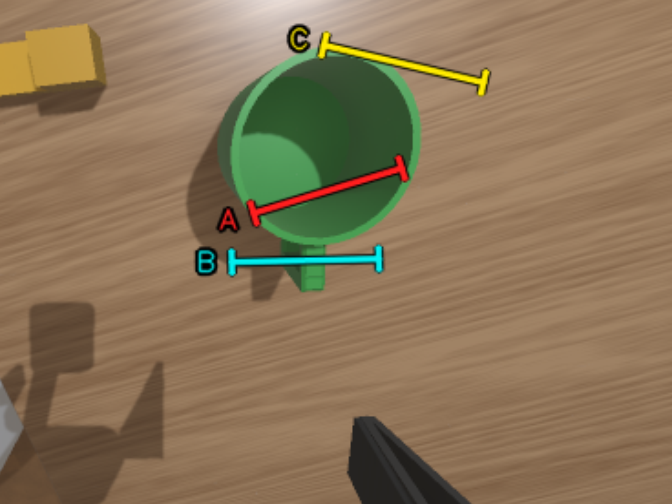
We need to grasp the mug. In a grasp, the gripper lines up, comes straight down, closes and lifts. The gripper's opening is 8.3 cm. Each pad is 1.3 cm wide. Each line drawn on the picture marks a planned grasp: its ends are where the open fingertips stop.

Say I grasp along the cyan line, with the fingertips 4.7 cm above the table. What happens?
It's held firmly, and lifts cleanly.
